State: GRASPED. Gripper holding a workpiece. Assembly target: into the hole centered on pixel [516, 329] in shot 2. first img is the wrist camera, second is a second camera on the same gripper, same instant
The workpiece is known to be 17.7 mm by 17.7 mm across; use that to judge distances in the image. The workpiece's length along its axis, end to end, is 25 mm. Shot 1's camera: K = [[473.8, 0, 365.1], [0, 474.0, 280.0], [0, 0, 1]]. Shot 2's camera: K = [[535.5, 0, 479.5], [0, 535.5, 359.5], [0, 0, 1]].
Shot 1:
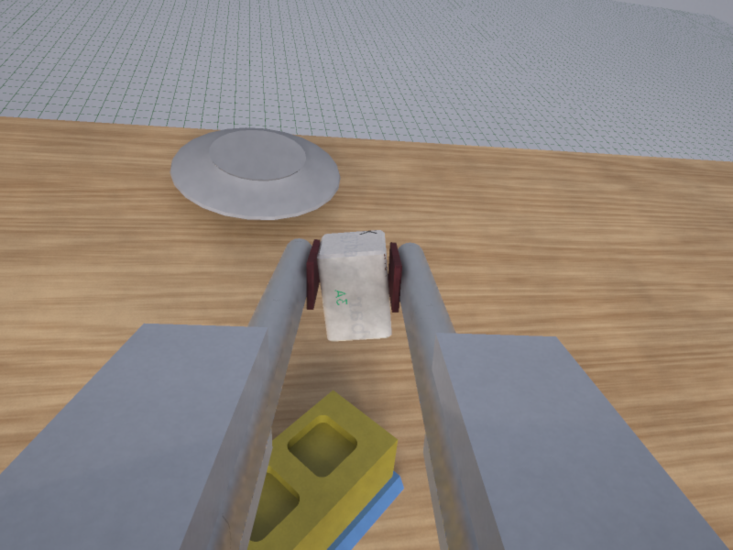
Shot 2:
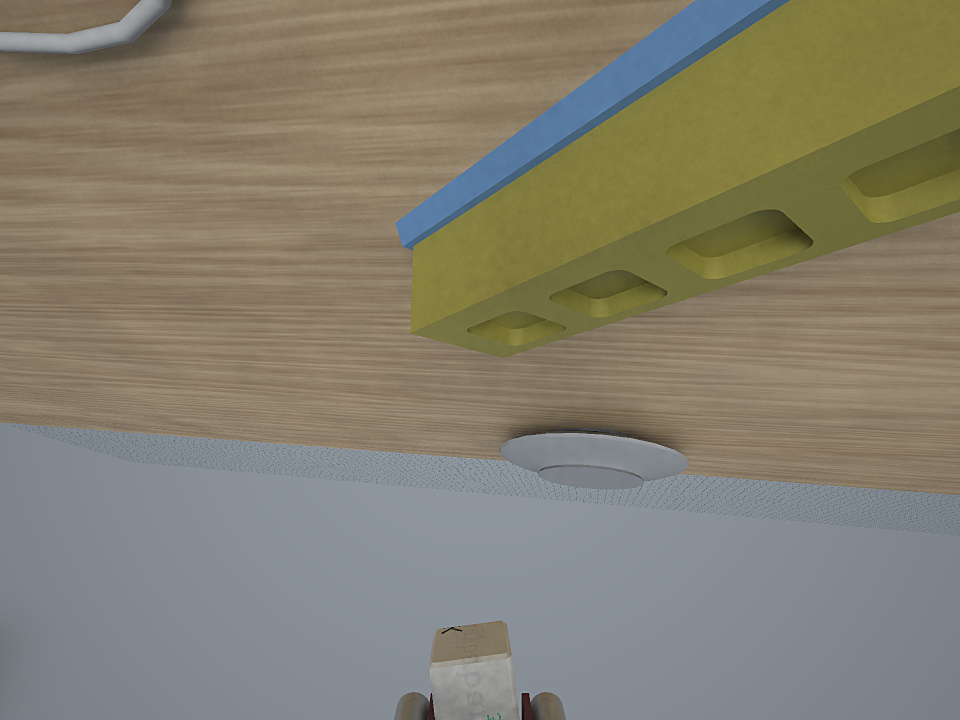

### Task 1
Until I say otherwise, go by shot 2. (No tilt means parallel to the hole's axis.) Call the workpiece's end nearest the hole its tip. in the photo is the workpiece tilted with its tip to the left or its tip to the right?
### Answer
left
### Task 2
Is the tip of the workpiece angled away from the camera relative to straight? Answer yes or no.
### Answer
no
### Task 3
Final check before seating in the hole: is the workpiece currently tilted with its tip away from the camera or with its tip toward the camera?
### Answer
It is tilted with its tip 14° toward the camera.
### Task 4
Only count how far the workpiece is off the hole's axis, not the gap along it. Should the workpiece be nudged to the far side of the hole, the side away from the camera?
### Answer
Yes
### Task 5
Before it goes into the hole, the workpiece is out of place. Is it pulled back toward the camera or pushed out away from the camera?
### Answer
Pulled back
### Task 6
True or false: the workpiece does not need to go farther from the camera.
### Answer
False
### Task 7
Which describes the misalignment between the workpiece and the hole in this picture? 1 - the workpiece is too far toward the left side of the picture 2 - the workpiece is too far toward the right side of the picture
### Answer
1
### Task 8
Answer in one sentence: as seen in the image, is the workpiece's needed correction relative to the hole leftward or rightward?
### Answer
Its needed correction is rightward.
